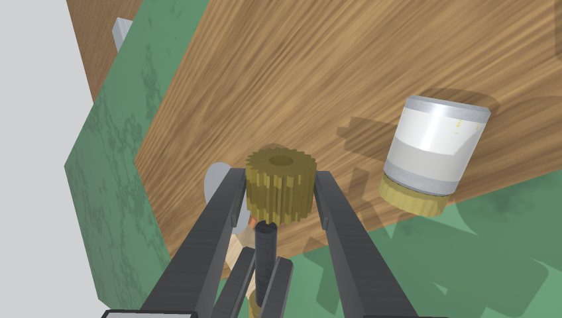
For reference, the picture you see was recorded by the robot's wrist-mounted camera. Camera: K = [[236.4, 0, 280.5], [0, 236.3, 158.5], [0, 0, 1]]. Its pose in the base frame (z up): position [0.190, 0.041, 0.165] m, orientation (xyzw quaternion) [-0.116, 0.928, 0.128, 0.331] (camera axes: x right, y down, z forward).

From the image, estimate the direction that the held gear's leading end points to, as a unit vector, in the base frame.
[0.00, 0.99, -0.14]
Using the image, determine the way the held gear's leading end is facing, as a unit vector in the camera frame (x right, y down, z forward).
[-0.04, 0.91, 0.41]
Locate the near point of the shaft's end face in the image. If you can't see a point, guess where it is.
x=265, y=233
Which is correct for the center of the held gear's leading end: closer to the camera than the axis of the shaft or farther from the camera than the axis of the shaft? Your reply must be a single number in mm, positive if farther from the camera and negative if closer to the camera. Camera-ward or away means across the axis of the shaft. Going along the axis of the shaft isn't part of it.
5.8
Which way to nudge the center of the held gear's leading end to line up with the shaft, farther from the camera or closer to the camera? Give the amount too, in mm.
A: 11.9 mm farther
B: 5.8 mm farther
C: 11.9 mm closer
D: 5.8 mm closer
D
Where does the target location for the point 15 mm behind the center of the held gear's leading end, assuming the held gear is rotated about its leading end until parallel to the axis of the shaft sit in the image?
x=280, y=175
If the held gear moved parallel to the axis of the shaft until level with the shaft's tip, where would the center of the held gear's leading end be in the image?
x=278, y=218
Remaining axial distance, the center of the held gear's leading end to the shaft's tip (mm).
8.8 mm
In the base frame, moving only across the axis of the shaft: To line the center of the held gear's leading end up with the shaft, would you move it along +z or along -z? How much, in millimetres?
8.1 mm +z
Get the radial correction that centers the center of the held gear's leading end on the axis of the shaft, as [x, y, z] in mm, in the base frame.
[0.5, 1.1, 8.1]
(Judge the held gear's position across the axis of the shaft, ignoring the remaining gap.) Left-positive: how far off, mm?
-5.8 mm
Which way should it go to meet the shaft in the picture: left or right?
Left
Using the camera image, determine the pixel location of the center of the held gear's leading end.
x=279, y=203
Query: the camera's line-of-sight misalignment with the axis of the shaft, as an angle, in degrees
49
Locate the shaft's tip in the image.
x=266, y=226
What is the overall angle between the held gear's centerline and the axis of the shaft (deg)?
0
